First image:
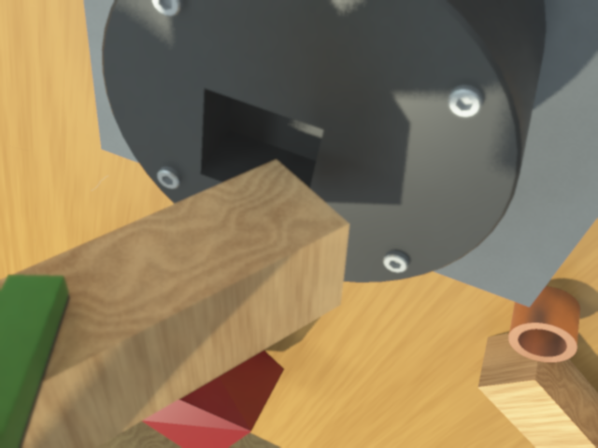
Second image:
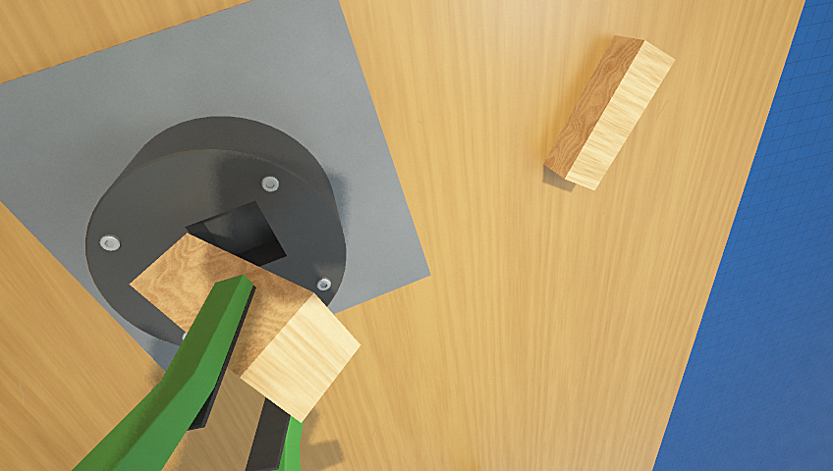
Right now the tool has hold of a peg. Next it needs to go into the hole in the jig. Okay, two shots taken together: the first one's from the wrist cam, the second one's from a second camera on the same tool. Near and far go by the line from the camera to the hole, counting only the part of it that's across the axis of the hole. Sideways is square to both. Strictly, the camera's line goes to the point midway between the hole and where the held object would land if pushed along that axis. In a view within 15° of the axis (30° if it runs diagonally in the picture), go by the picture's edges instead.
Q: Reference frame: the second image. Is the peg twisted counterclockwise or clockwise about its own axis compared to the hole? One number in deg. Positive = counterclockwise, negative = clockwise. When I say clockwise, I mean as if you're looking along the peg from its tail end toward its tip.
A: 10
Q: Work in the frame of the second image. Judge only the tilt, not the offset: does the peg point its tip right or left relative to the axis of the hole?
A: Left
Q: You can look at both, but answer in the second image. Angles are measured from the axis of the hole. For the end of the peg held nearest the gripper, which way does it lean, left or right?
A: right
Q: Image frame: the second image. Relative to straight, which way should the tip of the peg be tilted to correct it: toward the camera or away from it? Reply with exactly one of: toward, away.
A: toward
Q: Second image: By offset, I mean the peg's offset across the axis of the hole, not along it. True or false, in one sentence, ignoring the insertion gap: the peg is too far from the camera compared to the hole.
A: True, it is too far from the camera.
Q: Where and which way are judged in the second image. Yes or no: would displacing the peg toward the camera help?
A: Yes
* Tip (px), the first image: [308, 232]
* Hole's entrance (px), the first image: [257, 153]
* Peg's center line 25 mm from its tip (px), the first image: [205, 285]
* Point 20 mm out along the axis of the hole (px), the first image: [221, 215]
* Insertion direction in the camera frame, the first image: [0.33, -0.70, 0.63]
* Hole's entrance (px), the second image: [238, 242]
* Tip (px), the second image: [184, 279]
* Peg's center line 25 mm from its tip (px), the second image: [215, 299]
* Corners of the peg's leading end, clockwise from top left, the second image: [129, 284], [186, 233], [231, 275], [182, 324]
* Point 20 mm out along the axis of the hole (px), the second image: [234, 270]
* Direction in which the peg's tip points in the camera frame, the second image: [-0.74, -0.20, 0.64]
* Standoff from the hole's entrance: 15.2 mm
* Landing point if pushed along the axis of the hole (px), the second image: [191, 256]
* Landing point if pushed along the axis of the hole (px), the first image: [330, 184]
